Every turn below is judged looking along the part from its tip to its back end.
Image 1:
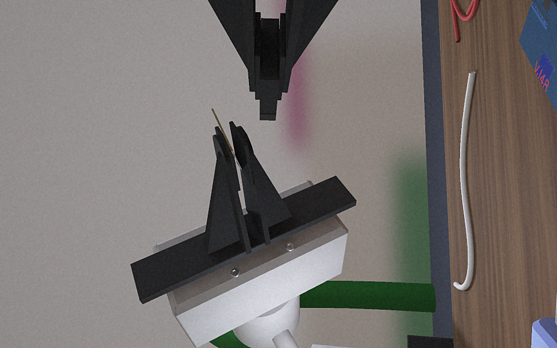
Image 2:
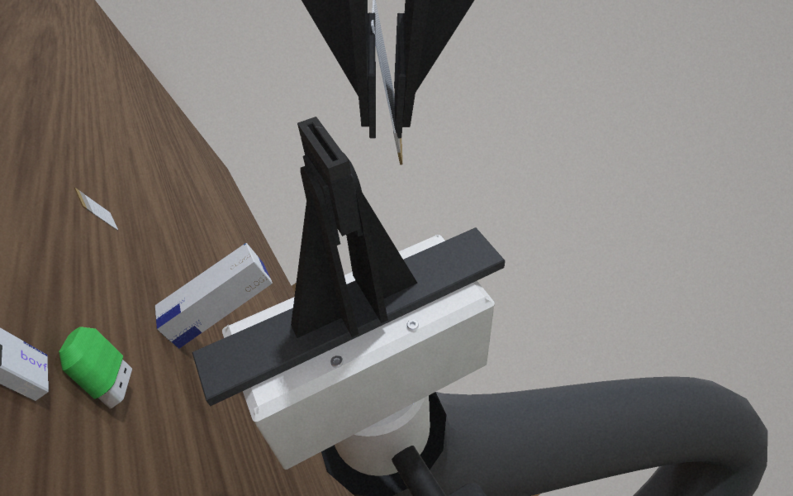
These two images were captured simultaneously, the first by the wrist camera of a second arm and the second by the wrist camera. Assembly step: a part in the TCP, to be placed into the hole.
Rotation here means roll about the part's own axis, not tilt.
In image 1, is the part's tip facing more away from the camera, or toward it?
toward
